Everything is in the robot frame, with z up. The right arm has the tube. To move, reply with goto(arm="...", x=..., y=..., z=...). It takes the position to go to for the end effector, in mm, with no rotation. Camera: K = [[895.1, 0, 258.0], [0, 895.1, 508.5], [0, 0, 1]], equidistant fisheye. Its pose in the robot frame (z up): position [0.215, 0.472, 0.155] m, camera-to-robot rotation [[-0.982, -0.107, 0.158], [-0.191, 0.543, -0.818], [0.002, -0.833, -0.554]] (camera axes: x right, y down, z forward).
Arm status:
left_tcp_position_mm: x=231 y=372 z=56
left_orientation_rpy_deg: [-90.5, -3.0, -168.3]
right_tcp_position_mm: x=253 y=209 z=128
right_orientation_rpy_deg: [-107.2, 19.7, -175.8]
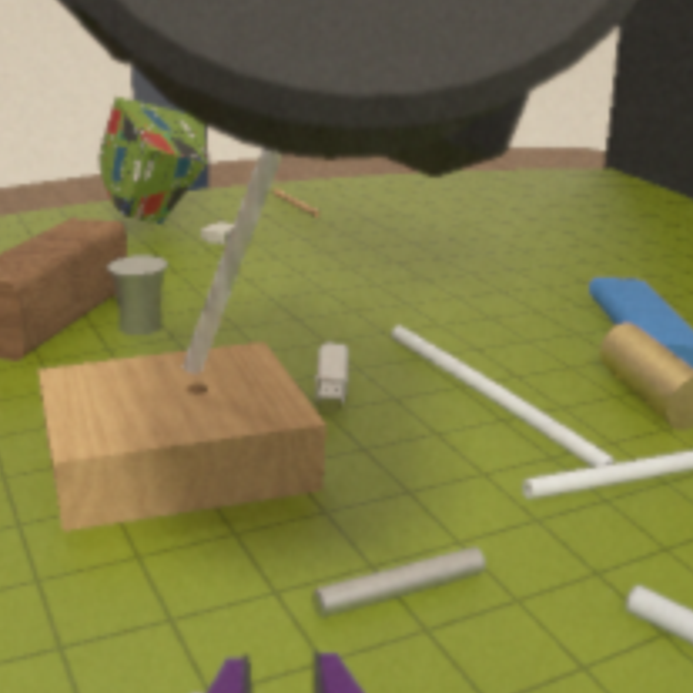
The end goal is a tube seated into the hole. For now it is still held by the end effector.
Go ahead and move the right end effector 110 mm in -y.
goto(arm="right", x=253, y=99, z=128)
